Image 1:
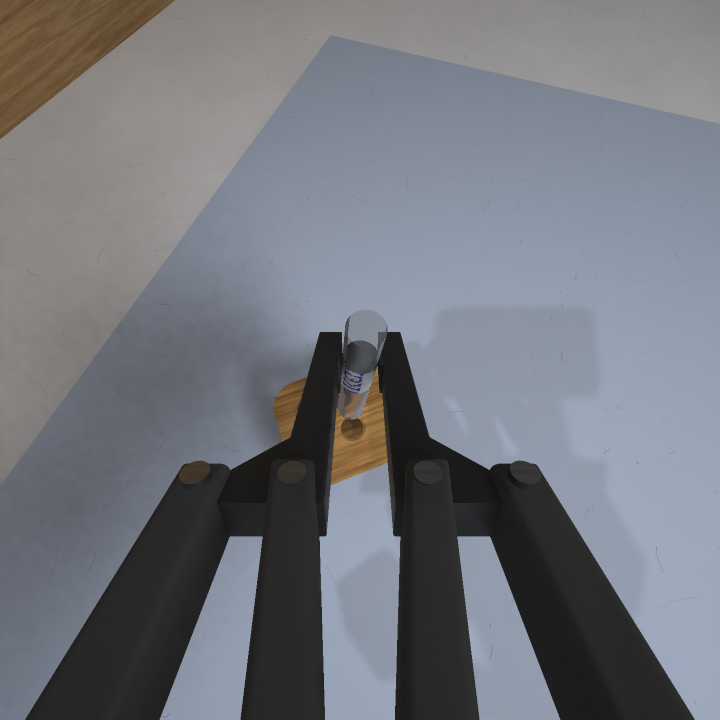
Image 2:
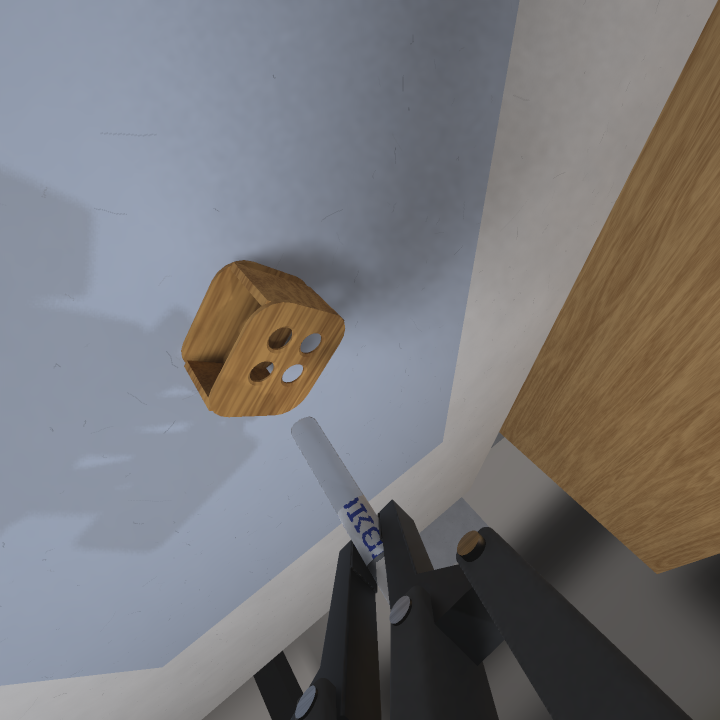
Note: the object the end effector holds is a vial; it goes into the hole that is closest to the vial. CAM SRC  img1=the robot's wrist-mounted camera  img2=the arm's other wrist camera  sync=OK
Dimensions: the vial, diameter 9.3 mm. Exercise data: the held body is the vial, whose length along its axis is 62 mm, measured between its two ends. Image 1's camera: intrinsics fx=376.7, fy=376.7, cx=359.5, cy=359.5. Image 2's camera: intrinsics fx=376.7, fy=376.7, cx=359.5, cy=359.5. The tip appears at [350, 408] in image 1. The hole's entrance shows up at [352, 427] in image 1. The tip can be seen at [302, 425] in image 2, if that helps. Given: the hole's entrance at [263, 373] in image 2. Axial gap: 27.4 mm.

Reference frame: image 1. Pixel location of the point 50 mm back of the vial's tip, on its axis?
[361, 351]
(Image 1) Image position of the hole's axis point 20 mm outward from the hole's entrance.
[351, 415]
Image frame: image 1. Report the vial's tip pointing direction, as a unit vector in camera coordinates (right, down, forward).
[-0.08, 0.40, 0.91]
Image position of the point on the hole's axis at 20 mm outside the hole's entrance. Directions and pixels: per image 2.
[290, 409]
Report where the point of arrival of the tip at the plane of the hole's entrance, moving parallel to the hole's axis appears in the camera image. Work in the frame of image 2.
[264, 373]
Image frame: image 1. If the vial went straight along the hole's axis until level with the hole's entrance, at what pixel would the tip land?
[351, 425]
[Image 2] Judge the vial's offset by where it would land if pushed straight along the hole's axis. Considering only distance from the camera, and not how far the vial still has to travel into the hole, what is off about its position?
It is too far from the camera
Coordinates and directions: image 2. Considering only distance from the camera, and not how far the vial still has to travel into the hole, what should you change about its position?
Move it closer to the camera
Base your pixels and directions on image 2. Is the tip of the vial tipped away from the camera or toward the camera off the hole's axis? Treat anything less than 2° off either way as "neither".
neither
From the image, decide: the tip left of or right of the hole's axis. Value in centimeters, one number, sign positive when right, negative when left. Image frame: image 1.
-0.01
